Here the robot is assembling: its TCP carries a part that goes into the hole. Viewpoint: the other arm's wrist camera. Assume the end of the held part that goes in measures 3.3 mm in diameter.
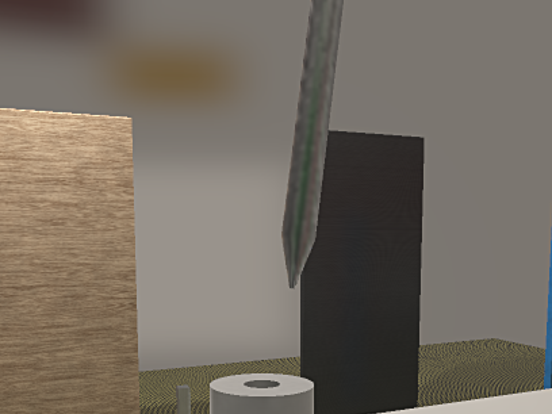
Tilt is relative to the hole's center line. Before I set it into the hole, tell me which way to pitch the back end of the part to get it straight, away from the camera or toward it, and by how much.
Toward the camera by 11°

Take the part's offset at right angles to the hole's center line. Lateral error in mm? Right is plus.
3 mm

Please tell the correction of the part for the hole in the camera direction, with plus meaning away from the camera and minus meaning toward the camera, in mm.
+2 mm

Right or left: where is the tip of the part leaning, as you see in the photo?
left
